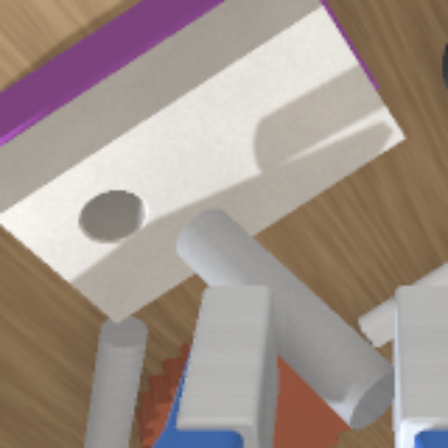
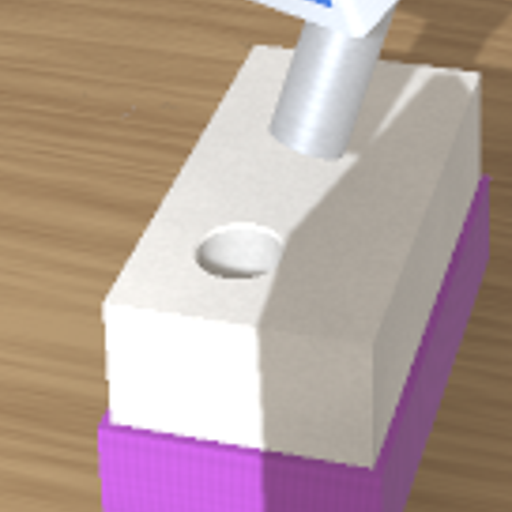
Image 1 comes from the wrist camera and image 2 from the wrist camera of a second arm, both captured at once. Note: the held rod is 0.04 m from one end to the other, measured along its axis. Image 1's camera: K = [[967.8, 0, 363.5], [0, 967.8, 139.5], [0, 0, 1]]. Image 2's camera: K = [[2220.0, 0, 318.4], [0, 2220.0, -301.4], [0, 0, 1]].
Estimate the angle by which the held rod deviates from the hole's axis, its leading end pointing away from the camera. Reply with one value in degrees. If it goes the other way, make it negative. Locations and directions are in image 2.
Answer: -13
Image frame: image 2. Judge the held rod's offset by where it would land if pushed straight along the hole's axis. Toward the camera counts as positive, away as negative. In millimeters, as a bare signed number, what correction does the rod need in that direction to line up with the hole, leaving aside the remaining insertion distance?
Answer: 9.0
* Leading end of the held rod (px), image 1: (202, 234)
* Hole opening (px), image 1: (114, 217)
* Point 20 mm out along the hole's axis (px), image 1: (134, 303)
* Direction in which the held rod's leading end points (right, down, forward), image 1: [-0.68, -0.51, 0.53]
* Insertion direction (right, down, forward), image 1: [-0.34, -0.56, 0.75]
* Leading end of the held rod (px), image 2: (306, 141)
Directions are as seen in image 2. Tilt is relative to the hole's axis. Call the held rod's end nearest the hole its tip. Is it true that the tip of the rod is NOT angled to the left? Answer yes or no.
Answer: no
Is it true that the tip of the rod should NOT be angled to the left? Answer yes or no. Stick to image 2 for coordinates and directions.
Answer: yes
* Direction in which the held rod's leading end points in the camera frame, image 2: [-0.31, 0.94, 0.13]
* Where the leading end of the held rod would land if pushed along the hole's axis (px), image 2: (308, 204)
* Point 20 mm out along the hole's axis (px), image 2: (233, 105)
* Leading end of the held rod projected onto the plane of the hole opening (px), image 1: (190, 199)
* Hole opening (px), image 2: (239, 250)
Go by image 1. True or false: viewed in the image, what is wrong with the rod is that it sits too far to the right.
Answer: True
